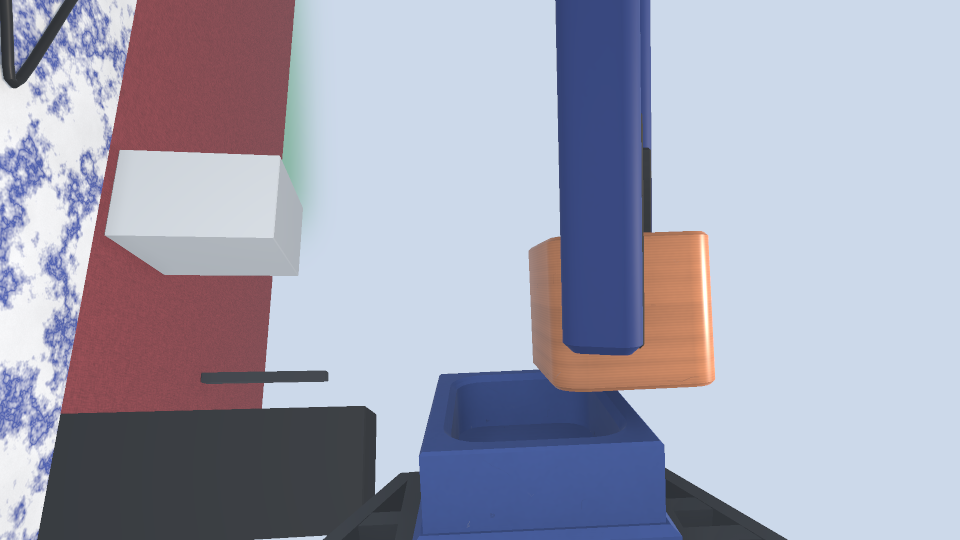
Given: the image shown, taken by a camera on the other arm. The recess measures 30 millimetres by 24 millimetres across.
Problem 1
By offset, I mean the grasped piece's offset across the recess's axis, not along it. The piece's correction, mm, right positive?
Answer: -13.7 mm
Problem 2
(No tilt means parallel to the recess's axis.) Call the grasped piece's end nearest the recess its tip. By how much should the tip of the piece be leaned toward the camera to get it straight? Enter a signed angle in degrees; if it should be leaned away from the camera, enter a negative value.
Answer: -6°
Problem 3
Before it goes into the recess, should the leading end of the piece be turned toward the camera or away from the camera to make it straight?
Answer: away
